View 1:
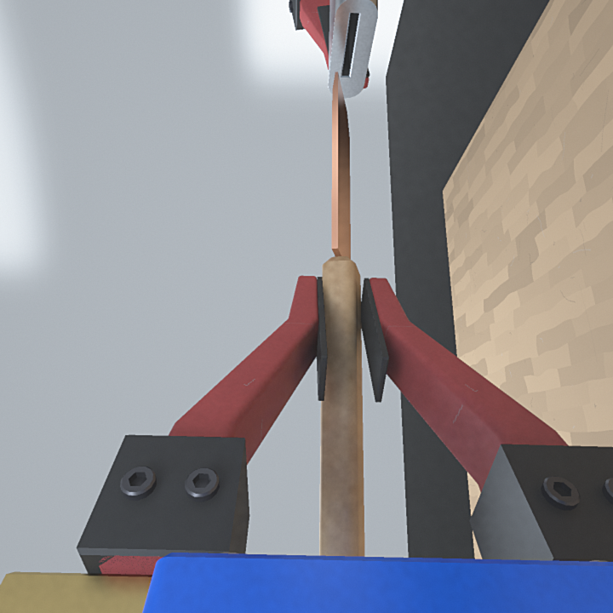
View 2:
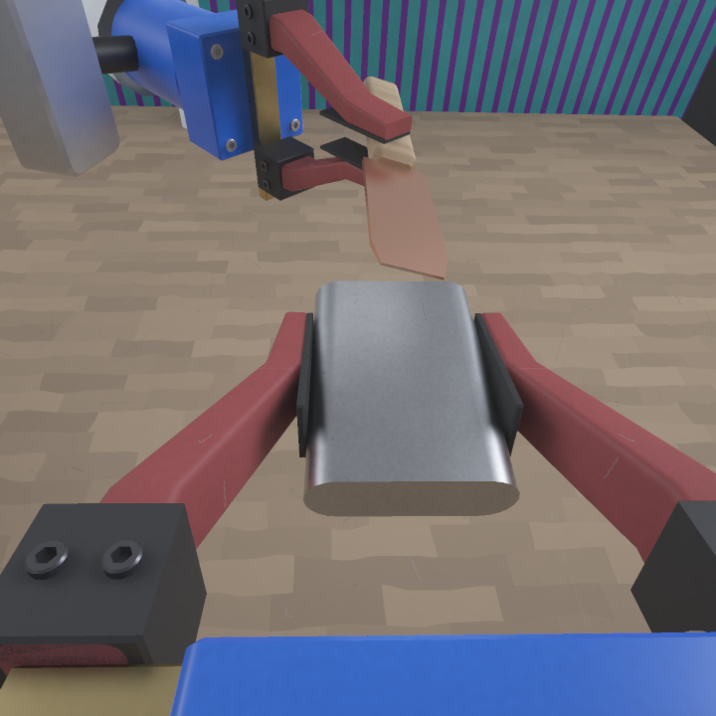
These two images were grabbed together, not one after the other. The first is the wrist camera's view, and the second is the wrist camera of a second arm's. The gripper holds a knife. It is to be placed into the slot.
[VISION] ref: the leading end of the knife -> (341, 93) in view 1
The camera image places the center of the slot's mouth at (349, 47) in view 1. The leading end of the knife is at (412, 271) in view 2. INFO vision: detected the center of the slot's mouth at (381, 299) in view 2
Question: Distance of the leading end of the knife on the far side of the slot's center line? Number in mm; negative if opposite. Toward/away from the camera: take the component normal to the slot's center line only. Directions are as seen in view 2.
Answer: 0
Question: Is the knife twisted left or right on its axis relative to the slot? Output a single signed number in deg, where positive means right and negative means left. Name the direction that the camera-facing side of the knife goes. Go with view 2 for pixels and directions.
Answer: 16
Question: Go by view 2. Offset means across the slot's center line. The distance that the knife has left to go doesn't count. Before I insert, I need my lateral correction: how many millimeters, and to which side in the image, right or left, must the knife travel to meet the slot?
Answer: 8 mm, left
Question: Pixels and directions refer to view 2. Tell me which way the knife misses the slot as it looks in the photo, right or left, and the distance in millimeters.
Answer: Right, 8 millimeters
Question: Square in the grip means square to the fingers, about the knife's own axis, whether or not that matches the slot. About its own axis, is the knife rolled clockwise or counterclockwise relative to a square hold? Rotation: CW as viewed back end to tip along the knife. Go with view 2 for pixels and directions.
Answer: Counterclockwise
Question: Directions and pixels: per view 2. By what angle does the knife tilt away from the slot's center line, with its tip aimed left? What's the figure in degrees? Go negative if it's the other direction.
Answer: -1
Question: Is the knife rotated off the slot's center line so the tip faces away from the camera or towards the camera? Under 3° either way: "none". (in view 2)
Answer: none
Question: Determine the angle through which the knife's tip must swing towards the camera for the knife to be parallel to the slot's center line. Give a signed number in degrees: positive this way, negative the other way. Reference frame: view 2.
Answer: 0
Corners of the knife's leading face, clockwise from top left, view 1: (335, 72), (337, 71), (347, 111), (344, 112)
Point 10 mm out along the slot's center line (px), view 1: (349, 76)
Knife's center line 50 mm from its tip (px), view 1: (342, 247)
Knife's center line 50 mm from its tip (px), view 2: (394, 174)
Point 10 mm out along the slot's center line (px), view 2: (379, 272)
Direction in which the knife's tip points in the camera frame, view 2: [0.03, 0.71, -0.70]
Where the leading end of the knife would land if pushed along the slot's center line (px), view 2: (416, 294)
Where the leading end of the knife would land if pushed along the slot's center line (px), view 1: (341, 69)
